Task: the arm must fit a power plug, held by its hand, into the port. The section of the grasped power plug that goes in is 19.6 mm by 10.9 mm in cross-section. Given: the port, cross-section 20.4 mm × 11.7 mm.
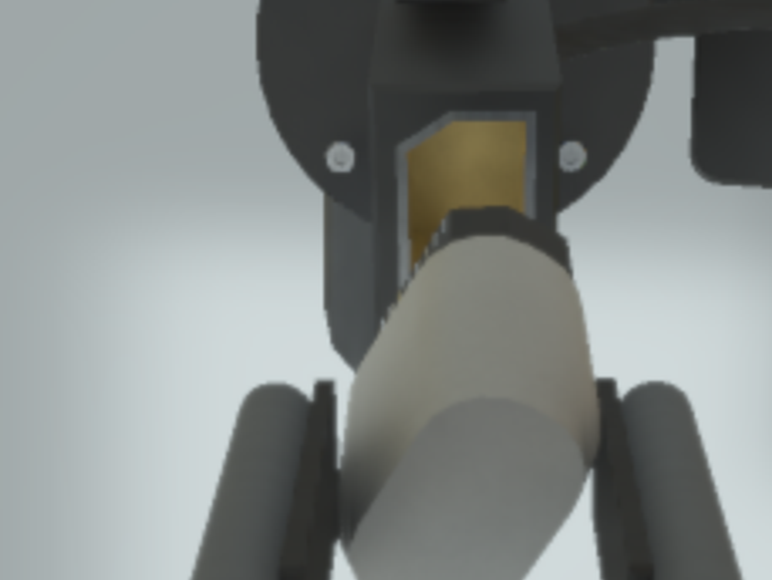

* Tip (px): (463, 294)
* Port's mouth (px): (466, 218)
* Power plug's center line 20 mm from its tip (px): (464, 390)
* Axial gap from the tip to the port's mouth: 13 mm
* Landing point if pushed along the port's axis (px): (463, 237)

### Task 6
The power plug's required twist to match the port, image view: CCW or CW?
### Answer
CCW

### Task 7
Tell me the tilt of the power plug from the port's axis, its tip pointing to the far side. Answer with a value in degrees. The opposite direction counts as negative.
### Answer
+1

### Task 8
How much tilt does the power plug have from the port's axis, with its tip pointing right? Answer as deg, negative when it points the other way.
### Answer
0

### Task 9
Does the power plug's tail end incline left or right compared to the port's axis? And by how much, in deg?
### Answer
0°

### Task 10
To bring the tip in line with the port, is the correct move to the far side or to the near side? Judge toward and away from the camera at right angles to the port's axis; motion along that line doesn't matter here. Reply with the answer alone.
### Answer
Near side
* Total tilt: 1°
